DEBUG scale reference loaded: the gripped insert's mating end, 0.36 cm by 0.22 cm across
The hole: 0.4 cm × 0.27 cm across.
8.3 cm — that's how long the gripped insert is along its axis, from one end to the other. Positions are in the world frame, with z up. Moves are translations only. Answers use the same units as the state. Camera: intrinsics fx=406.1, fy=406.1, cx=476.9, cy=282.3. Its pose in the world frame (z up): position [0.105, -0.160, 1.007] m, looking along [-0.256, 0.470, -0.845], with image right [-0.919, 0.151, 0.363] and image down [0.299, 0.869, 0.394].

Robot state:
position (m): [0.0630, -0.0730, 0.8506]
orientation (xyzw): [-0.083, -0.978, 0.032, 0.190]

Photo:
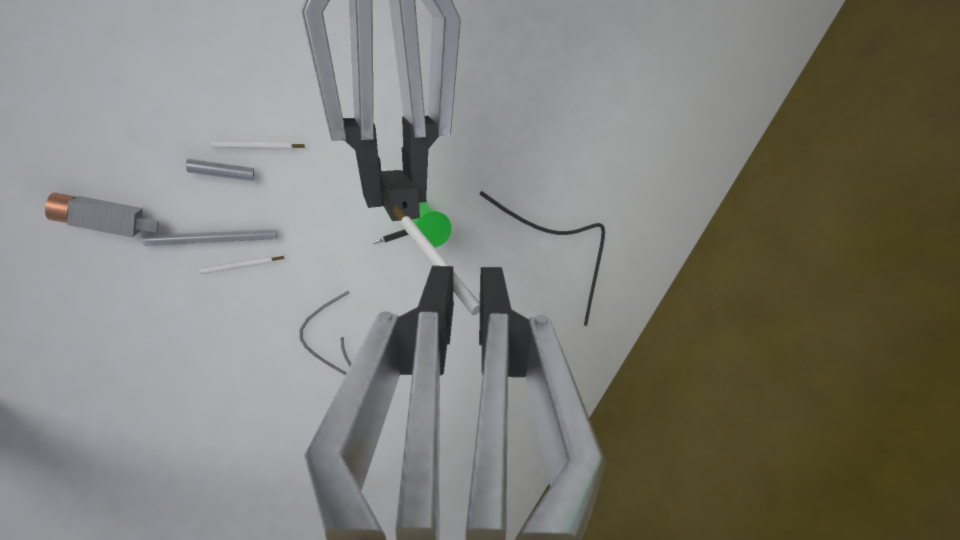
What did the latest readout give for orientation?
[-0.083, -0.978, 0.032, 0.190]

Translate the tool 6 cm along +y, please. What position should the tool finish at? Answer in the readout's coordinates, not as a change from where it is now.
[0.0630, -0.0130, 0.8506]

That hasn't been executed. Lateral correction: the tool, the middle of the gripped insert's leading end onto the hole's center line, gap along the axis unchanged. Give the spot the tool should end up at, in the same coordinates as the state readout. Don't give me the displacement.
[0.0568, -0.0719, 0.8506]
